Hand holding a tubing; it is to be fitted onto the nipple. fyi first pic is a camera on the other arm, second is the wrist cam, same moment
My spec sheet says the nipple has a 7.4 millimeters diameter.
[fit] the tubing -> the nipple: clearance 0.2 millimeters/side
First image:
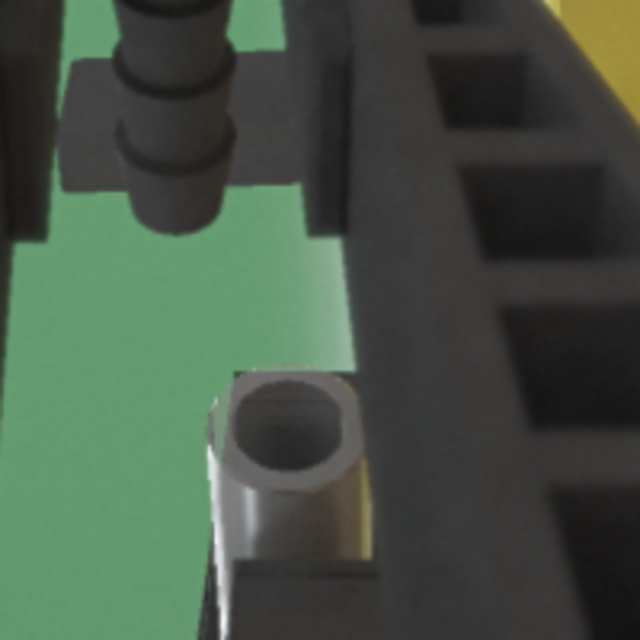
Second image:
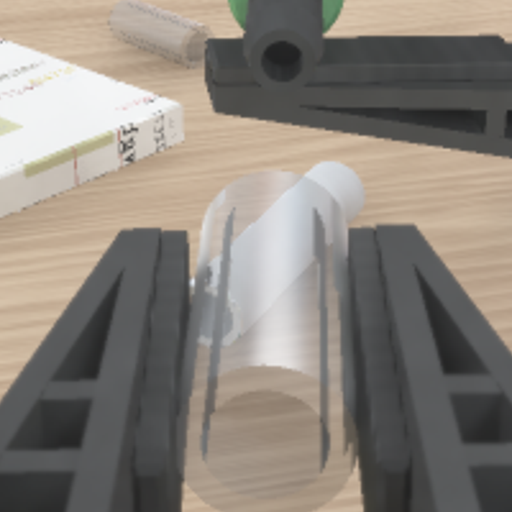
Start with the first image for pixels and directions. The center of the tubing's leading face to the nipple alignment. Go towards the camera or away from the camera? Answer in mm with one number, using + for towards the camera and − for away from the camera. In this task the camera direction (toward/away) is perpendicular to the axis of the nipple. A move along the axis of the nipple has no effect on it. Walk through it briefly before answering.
The first image: leading end at [288, 424], nipple at [176, 202]
The second image: leading end at [274, 236], nipple at [282, 61]
Let g be the gap along the axis, d the offset away from the first image's camera, and s the offset to the right in the first image
s ≈ 7.4 mm
In the first image it looks 15.1 mm out along the axis: 0.7 g - 0.71 d + 0.03 s = 15.1
In the second image it looks 0.1 mm across the axis (right is positive): -1.0 d + 0.06 s = 0.1
Solving: g = 21.6 mm, d = 0.3 mm
Answer: 0.3

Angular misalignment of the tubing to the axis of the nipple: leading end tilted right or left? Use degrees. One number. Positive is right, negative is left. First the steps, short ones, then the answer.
Leading end at [288, 424]
10 mm back along its center line: [291, 515]
If it were straight, that would be at [285, 515]
The difference has a component of 6.3 px right
At about 14.08 px/mm, that's 6.3 / 14.08 = 0.4 mm
Its rear end leans asin(0.4 / 10) = 2° that way, so its leading end points left
Answer: -2
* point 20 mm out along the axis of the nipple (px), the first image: [180, 412]
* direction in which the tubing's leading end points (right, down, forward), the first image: [-0.06, -0.81, -0.59]
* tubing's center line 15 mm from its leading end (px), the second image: [270, 330]
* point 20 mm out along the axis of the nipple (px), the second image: [278, 138]
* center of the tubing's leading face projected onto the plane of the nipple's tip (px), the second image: [279, 142]
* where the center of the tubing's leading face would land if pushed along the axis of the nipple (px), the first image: [295, 199]

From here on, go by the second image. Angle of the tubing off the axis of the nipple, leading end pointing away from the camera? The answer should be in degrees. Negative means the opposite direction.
-3

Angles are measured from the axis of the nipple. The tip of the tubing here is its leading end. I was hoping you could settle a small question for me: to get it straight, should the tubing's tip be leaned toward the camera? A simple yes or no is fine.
No
